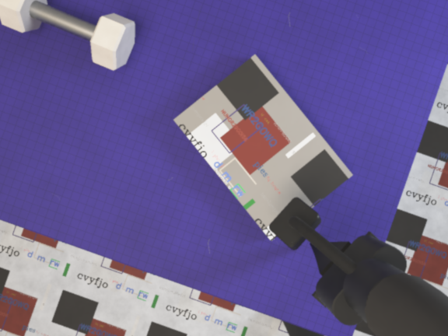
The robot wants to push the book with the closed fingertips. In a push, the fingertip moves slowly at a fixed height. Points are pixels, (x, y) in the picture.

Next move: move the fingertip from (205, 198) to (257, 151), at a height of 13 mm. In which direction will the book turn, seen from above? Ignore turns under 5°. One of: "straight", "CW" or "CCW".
straight
